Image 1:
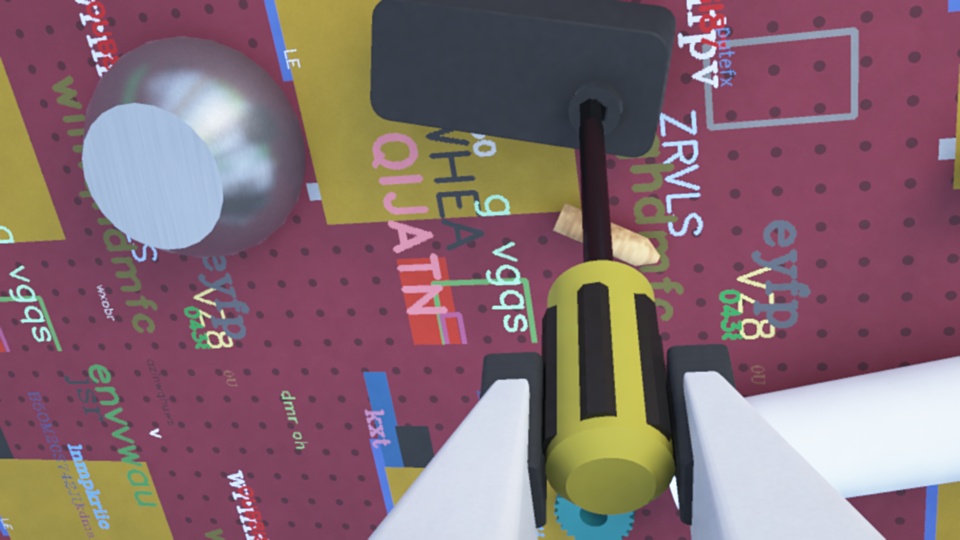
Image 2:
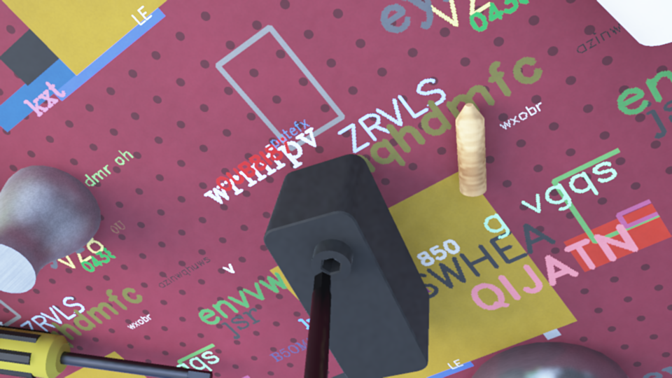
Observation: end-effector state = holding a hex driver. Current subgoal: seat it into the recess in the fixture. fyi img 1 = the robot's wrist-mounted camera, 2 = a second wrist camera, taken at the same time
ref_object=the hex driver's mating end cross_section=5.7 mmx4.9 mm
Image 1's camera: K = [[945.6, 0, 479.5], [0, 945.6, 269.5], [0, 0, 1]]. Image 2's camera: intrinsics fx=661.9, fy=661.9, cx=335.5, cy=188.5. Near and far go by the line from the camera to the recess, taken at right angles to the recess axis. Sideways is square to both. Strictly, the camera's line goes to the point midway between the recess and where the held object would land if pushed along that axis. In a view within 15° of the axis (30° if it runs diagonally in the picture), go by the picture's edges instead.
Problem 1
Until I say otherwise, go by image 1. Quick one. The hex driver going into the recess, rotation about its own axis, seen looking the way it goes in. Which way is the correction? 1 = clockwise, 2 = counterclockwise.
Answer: 1
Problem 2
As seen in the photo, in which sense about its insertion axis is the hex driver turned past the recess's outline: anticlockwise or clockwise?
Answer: anticlockwise
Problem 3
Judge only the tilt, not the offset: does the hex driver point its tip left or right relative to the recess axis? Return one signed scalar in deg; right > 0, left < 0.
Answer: -14
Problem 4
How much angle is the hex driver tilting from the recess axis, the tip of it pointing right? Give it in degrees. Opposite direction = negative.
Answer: -14
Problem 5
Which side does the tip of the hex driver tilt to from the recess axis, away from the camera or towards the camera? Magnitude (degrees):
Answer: 8° towards
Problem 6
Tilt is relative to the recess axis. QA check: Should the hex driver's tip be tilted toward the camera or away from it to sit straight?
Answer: The tip should be tilted 8° away from the camera.
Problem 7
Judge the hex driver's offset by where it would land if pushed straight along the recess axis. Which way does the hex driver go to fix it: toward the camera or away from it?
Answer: Away from the camera, 2.1 mm.
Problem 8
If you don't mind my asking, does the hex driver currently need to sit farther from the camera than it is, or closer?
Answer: farther
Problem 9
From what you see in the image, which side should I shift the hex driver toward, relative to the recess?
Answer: The right
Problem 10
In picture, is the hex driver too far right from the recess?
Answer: No
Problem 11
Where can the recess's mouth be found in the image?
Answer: (594, 112)
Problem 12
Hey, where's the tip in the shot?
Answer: (590, 108)
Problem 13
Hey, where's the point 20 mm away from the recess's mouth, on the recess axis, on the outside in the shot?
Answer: (582, 138)
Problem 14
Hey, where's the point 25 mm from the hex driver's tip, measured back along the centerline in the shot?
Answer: (593, 164)
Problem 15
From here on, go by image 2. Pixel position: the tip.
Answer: (322, 279)
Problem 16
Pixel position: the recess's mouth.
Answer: (331, 266)
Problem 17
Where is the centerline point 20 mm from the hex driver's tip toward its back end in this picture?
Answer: (320, 313)
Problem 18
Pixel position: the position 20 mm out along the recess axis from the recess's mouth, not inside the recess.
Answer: (321, 312)
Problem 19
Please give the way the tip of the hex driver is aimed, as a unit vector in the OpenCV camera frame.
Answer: [0.02, -0.35, 0.94]
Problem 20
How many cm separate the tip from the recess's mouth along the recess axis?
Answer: 0.45 cm
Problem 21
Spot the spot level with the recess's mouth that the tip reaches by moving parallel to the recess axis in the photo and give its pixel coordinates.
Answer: (325, 269)
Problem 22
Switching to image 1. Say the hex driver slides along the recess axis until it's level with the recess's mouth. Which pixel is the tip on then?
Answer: (592, 102)
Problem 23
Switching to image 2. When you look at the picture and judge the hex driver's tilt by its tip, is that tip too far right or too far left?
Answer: The tip is too far left.
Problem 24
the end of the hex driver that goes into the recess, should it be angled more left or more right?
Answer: right
